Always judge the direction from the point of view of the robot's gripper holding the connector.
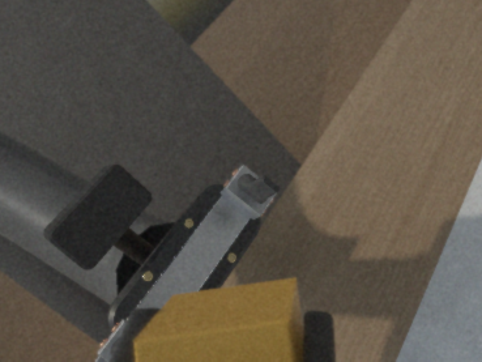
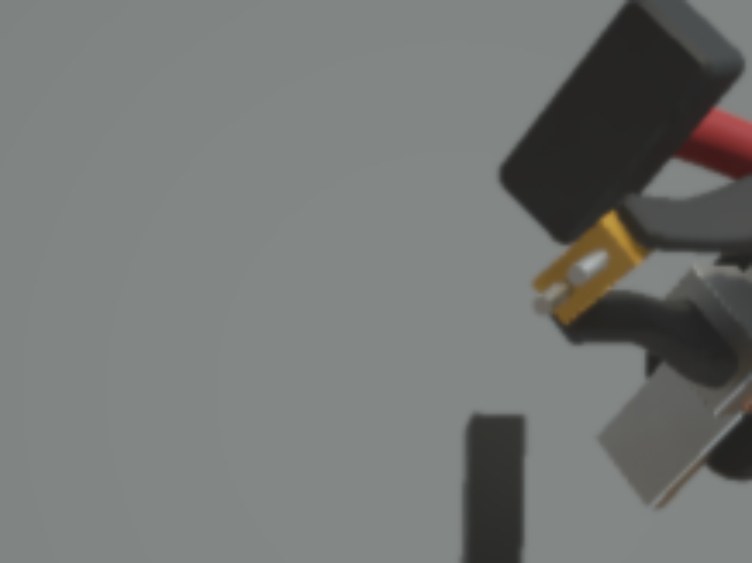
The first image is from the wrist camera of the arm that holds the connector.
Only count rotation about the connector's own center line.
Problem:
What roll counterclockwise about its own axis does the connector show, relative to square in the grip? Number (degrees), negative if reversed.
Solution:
9
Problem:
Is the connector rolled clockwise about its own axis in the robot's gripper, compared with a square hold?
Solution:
no
